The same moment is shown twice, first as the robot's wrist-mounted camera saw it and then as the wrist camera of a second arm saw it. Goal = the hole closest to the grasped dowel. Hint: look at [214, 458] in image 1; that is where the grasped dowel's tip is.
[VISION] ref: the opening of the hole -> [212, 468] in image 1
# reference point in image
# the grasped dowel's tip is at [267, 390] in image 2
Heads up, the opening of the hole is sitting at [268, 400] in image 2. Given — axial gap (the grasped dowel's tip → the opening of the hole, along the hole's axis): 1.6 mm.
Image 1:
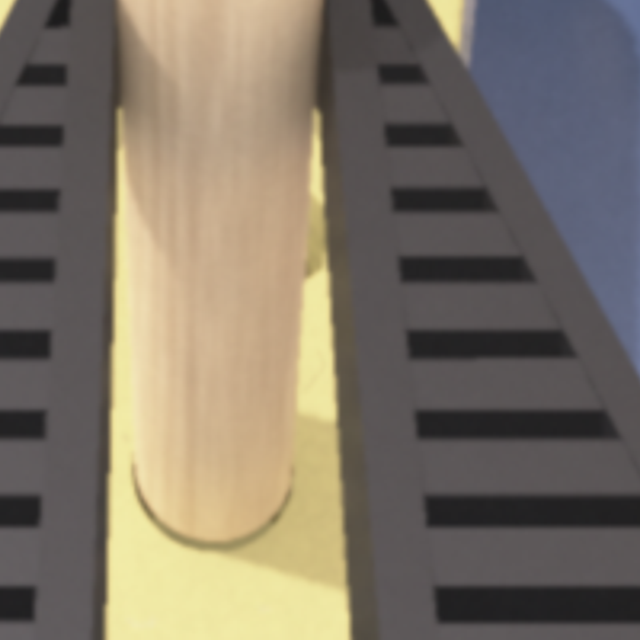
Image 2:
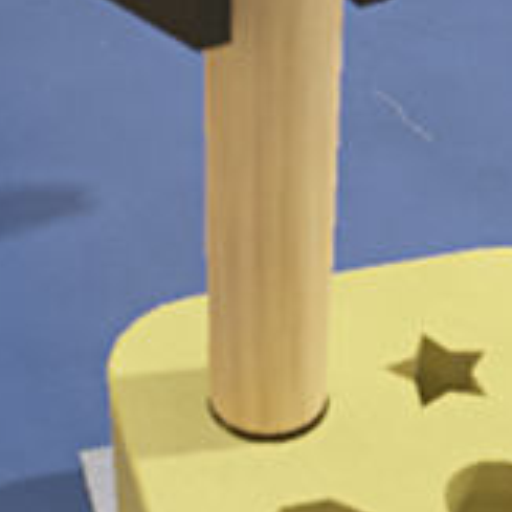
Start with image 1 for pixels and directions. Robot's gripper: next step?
It's lined up and straight, so slide it straight in.
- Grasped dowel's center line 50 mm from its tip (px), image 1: [218, 82]
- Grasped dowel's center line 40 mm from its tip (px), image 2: [271, 85]
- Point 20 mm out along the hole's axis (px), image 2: [270, 259]
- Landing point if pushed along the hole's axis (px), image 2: [267, 401]
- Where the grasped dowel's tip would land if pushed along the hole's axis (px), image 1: [214, 468]
